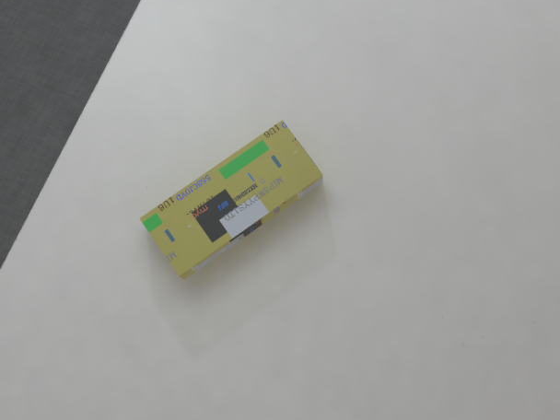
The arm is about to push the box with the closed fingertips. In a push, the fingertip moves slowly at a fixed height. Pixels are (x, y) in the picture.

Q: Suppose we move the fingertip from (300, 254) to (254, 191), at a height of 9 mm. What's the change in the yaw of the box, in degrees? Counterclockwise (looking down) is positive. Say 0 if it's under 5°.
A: 22
